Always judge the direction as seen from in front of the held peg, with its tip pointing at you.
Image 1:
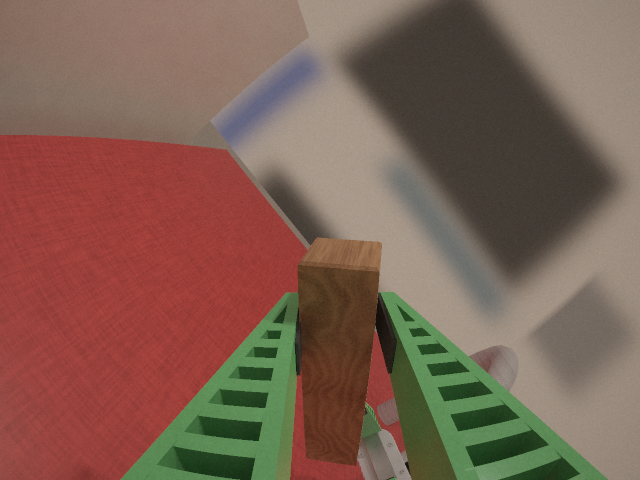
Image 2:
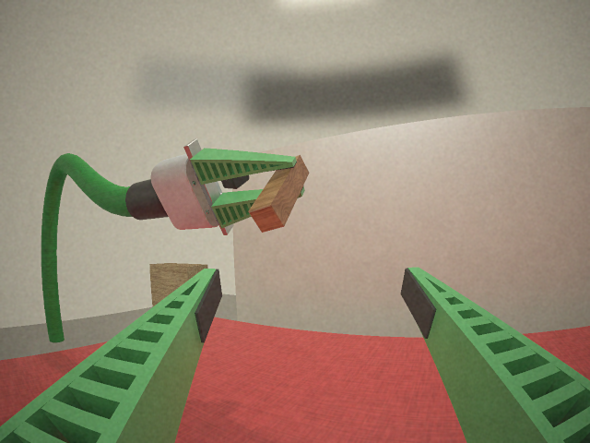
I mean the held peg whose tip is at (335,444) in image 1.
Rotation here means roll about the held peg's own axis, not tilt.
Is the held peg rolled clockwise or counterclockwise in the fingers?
Counterclockwise

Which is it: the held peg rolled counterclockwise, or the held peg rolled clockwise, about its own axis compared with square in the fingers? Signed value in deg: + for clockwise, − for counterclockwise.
-12
